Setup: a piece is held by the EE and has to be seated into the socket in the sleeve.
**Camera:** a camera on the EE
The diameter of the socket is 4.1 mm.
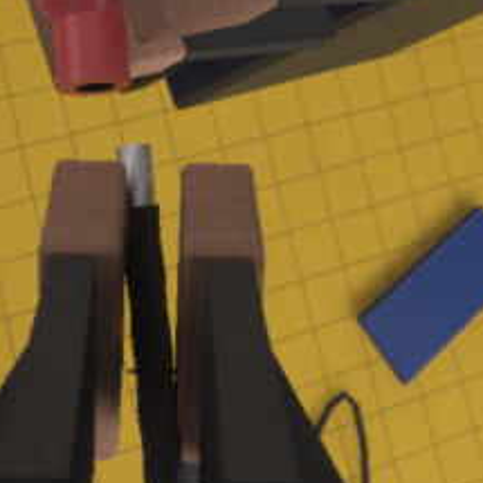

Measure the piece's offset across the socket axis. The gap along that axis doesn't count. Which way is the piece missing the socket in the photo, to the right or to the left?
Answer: It's missing it to the right.

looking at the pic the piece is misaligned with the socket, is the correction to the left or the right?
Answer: to the left

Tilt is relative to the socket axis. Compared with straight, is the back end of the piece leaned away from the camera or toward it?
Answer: Away from the camera

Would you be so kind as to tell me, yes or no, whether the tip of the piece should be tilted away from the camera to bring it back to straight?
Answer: Yes

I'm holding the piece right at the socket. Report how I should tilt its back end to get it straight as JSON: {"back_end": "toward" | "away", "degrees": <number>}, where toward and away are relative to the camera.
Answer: {"back_end": "toward", "degrees": 4}
